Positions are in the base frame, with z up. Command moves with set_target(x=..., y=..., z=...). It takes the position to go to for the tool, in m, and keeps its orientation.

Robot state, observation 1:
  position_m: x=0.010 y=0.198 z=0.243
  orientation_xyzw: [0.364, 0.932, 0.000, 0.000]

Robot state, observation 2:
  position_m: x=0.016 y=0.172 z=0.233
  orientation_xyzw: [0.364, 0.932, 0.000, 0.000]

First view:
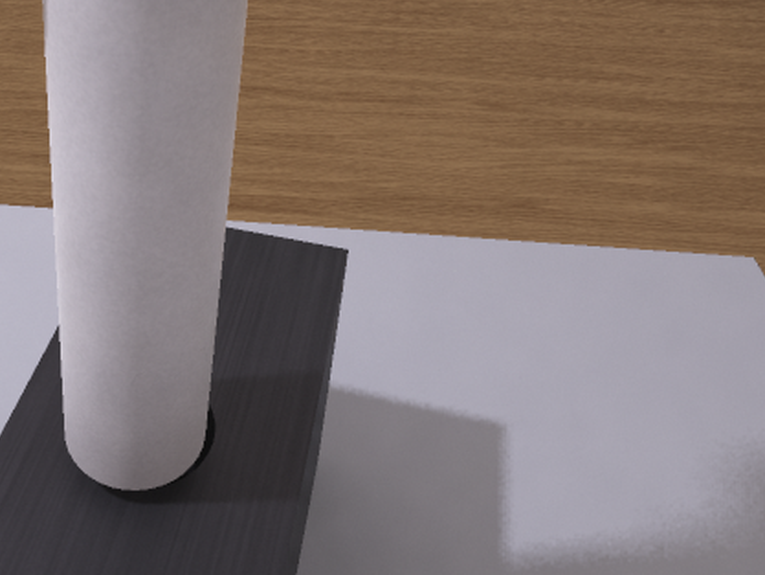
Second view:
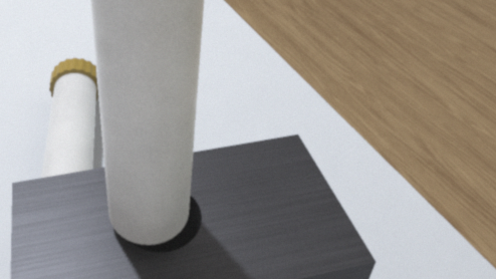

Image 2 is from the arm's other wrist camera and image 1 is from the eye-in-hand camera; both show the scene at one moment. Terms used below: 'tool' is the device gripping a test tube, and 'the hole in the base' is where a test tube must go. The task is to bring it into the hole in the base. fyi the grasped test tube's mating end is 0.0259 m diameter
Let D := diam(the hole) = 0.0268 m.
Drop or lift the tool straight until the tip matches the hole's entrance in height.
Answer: set_target(x=0.016, y=0.172, z=0.230)

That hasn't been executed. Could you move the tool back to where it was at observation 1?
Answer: set_target(x=0.010, y=0.198, z=0.243)
